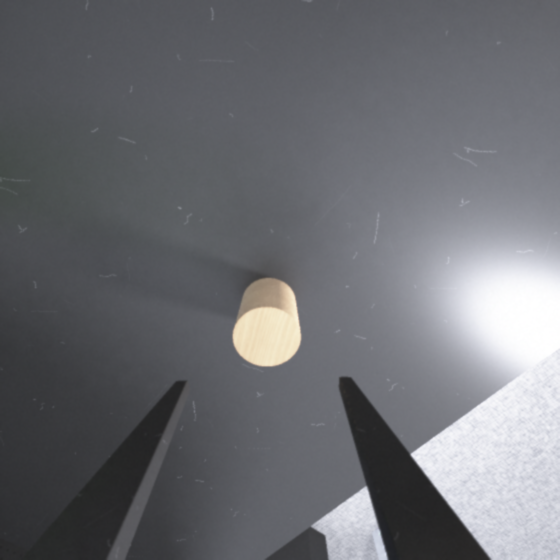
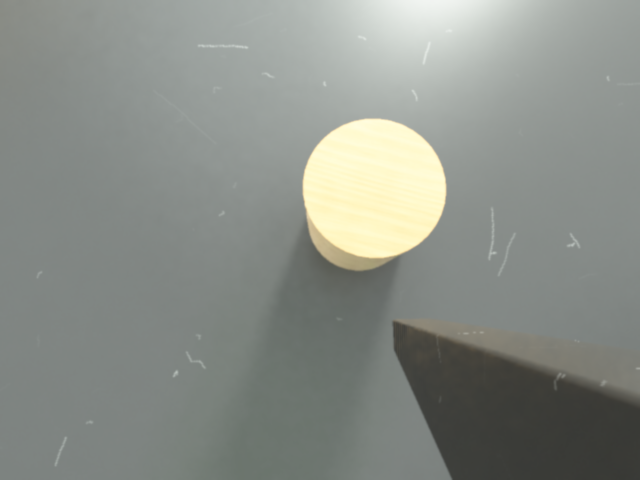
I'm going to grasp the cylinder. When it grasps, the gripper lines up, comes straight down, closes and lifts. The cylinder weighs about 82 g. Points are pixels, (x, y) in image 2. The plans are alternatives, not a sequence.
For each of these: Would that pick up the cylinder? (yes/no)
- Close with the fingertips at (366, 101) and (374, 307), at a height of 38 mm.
yes
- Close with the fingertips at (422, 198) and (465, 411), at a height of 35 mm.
no
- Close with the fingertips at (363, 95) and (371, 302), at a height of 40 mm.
yes
